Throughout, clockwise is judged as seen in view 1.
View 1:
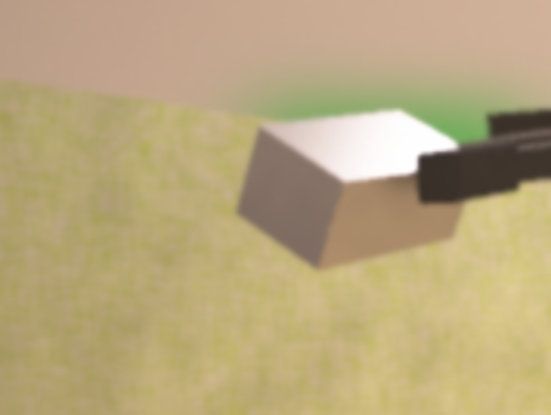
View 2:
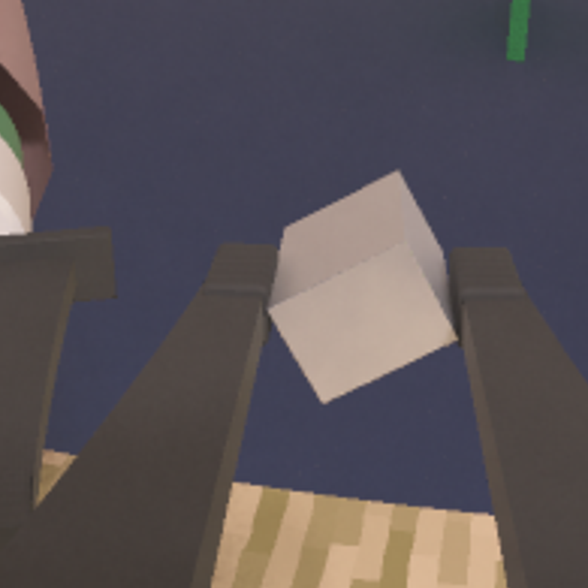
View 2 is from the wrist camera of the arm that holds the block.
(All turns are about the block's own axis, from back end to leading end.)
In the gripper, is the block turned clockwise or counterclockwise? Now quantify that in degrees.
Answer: 28.6° clockwise
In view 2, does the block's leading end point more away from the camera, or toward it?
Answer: Away
